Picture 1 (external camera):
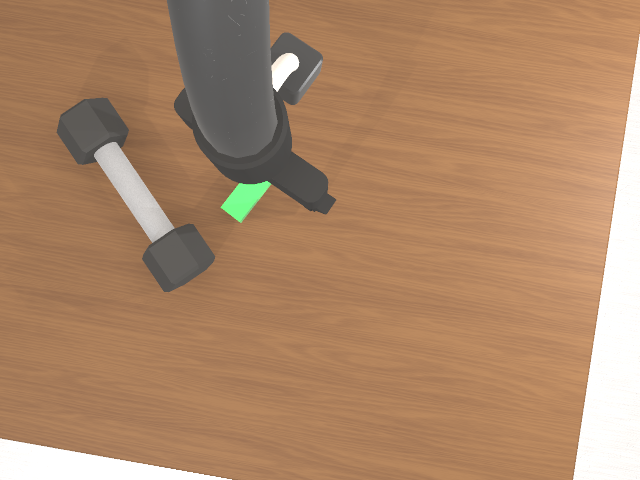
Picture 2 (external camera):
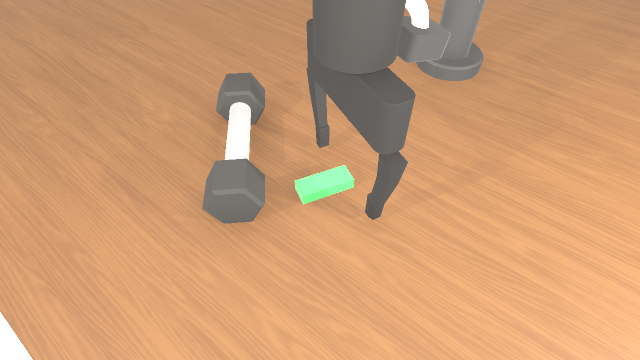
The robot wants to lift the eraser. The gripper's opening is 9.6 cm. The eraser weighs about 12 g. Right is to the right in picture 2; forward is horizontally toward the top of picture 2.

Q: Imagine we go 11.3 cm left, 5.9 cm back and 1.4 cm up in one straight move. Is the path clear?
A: No
